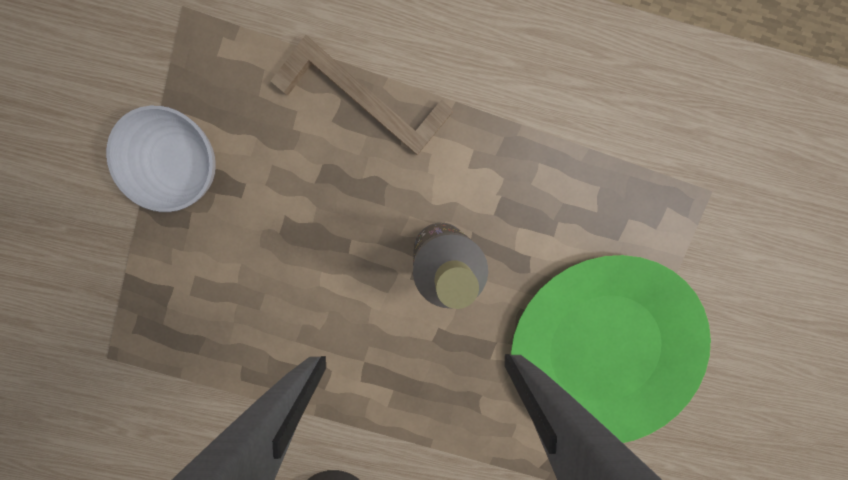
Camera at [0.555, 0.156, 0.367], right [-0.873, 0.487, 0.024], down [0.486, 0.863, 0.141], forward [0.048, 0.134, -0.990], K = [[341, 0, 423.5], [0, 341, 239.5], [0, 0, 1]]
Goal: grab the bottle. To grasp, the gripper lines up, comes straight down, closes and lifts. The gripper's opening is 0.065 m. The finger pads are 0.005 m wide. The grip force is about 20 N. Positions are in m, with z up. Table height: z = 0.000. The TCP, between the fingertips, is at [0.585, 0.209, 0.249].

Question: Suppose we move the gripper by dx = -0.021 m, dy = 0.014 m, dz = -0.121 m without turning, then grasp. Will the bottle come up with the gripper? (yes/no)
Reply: yes
